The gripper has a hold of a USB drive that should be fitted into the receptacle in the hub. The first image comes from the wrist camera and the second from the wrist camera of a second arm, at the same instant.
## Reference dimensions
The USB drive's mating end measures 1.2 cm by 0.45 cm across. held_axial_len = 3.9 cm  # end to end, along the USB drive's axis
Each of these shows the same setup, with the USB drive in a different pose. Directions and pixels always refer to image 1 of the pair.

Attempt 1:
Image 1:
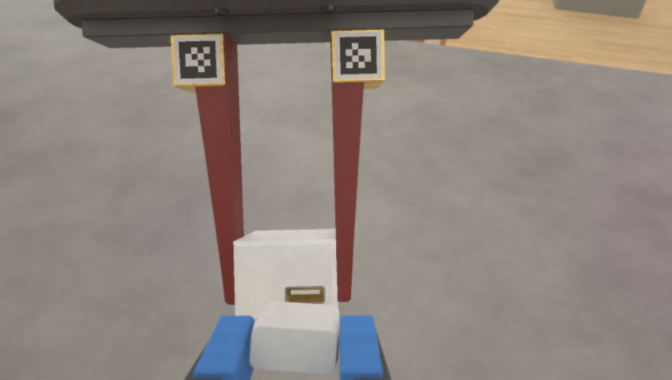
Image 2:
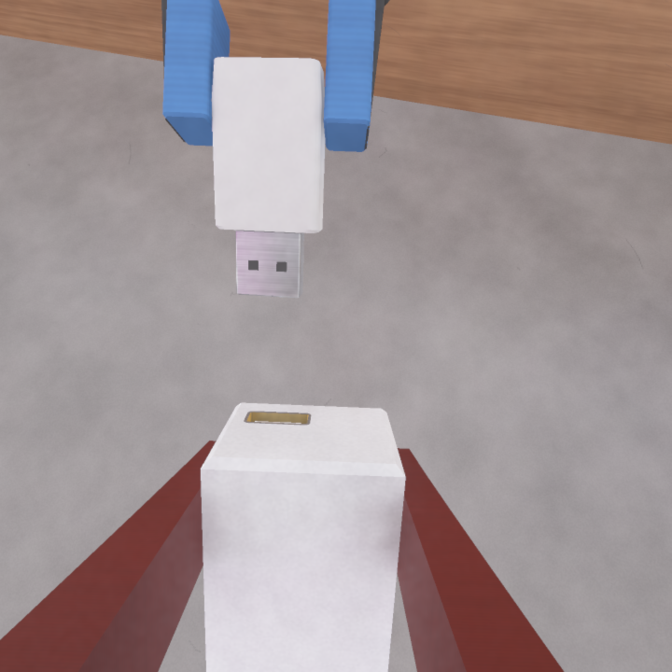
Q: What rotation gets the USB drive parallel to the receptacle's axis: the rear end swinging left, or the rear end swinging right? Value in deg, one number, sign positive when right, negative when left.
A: 0
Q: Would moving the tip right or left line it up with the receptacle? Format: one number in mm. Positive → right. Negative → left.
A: -1.8
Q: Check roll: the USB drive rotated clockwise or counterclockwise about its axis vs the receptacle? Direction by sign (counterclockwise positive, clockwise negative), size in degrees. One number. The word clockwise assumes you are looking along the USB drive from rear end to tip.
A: -6
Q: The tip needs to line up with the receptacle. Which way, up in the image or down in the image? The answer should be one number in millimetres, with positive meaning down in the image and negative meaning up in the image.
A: 0.9
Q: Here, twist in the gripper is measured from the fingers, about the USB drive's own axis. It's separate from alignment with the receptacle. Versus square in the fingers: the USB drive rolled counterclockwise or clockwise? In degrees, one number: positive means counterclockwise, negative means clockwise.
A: -4
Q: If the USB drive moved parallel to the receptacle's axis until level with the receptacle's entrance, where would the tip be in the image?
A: [310, 292]

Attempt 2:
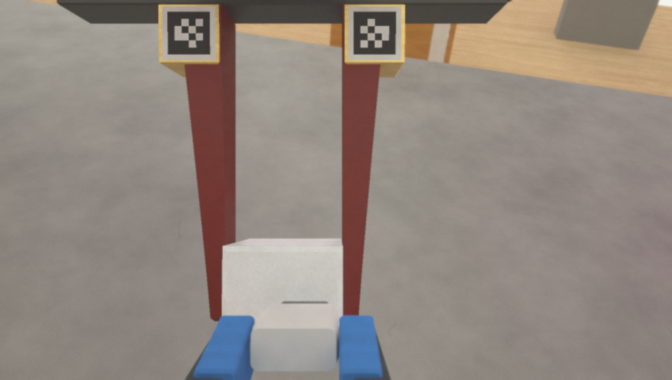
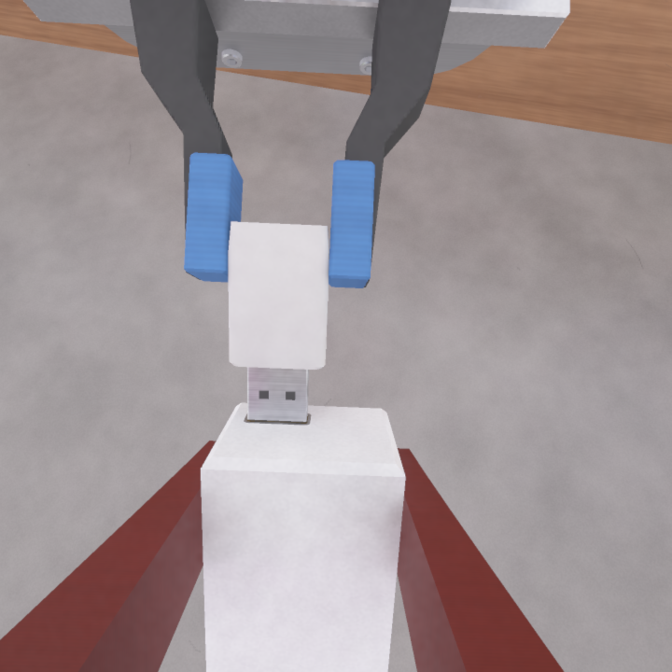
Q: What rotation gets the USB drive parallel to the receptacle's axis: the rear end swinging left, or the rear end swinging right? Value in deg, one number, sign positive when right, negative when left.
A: 0
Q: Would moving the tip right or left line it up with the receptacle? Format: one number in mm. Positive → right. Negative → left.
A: 0.0
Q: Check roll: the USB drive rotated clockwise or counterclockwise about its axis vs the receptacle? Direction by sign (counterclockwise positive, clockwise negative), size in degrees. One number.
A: 0
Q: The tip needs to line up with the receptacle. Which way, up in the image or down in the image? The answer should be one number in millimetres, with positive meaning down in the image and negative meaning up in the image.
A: 0.0
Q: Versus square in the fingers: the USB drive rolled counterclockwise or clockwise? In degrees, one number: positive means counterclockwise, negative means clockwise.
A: 0
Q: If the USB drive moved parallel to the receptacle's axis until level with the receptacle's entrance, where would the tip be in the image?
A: [304, 311]

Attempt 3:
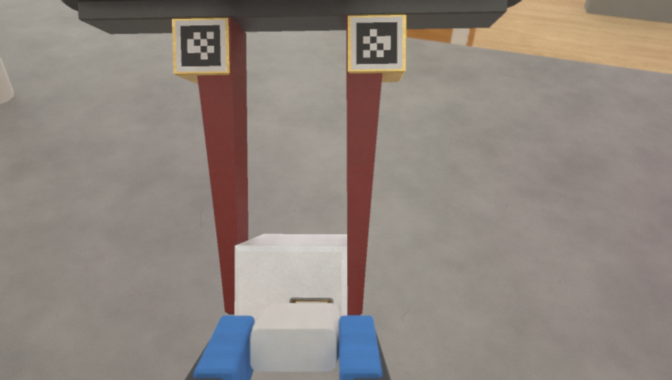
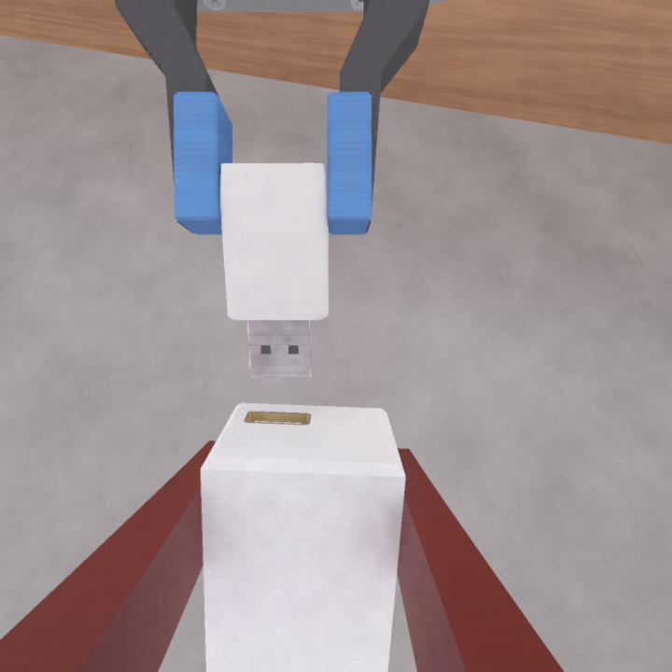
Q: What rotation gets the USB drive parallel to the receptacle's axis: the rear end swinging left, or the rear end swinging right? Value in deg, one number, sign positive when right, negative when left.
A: -3
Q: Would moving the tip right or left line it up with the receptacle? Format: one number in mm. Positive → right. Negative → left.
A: 0.8
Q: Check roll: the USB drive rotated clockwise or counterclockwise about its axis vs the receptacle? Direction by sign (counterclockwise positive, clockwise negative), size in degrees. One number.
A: 0
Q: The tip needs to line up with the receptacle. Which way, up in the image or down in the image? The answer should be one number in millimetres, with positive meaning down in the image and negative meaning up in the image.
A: 1.2
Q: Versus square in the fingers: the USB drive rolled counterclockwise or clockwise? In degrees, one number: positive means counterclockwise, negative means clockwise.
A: 0
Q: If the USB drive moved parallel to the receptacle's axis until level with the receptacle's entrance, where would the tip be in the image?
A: [308, 303]

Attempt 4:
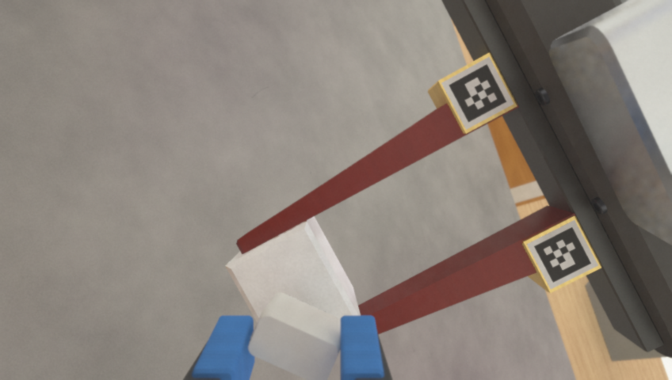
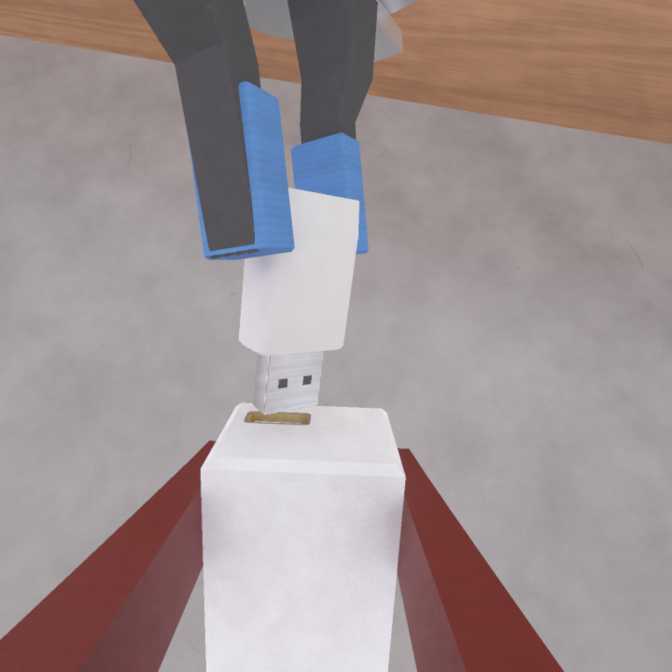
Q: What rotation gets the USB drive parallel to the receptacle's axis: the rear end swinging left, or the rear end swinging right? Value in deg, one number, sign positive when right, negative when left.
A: 2
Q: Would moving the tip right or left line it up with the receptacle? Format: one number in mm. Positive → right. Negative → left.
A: -3.6
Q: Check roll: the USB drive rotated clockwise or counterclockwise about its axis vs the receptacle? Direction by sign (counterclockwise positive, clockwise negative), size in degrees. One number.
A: 37
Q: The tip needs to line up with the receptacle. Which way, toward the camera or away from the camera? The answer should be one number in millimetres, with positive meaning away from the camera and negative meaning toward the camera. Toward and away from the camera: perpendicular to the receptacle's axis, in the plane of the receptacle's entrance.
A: 5.7
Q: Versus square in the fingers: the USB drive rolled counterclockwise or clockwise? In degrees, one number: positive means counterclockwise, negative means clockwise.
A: -24
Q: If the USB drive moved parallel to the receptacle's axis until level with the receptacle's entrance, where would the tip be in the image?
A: [305, 305]

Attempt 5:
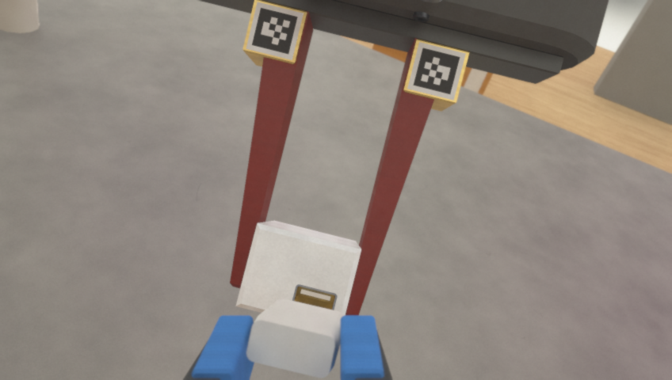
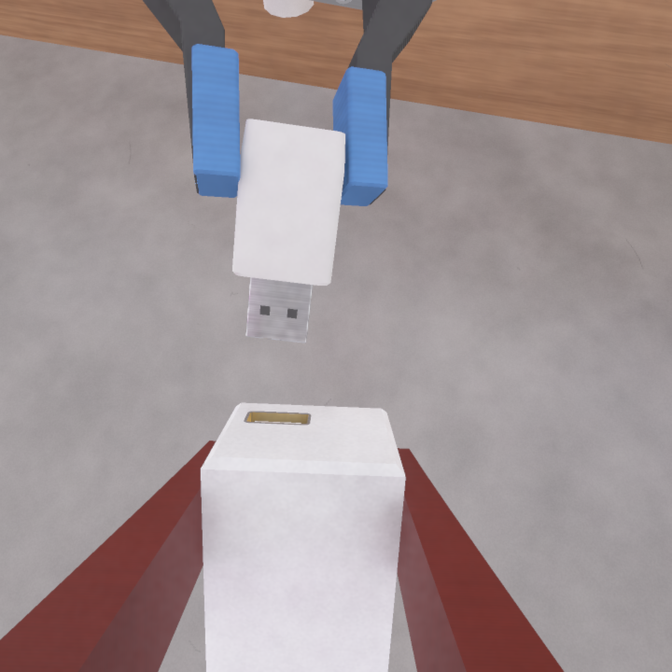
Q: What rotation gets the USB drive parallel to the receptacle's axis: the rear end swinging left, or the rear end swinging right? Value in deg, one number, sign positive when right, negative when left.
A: 4
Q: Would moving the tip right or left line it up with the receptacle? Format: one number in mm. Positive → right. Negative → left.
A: -0.3
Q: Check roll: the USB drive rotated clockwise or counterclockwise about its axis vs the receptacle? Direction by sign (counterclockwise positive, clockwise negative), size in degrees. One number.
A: 2
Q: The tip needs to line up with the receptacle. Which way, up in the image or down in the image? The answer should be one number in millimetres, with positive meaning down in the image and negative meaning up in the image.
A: -1.5
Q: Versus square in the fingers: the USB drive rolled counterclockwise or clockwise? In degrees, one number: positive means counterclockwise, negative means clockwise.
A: -12
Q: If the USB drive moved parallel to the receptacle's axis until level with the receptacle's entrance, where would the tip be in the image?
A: [315, 302]
